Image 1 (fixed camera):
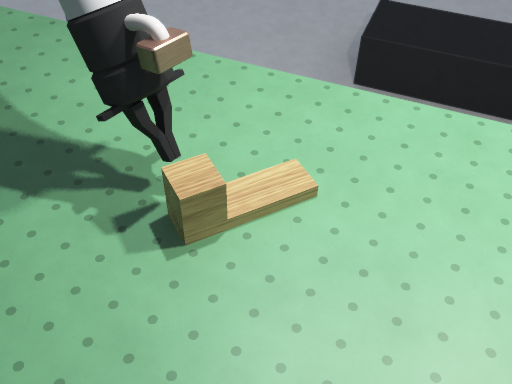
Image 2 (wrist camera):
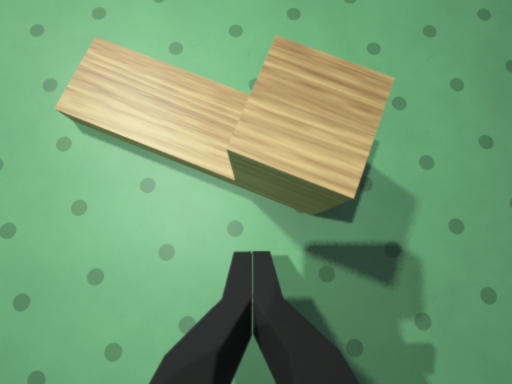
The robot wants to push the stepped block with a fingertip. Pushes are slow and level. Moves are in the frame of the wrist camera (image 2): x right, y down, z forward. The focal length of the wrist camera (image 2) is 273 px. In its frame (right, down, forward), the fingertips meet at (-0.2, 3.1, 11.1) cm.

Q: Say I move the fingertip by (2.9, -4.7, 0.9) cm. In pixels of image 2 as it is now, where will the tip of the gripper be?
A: (319, 154)

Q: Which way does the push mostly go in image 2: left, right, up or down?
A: up

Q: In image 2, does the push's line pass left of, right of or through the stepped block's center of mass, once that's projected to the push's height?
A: Right of it

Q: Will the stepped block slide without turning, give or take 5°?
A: No
